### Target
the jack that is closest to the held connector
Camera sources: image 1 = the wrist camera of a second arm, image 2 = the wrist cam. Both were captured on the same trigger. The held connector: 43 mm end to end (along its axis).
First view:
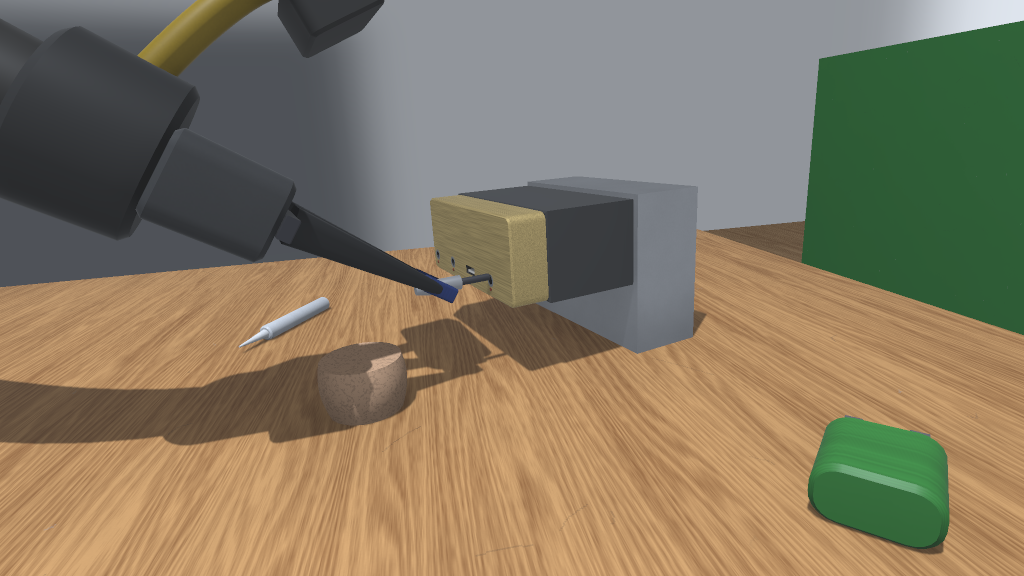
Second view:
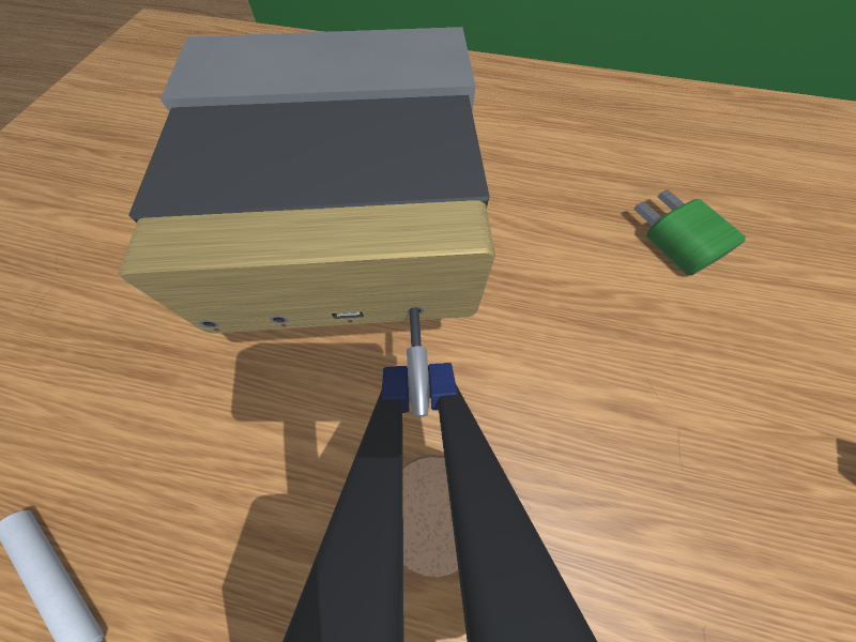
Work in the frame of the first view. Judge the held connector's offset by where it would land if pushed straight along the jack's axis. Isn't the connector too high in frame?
Yes
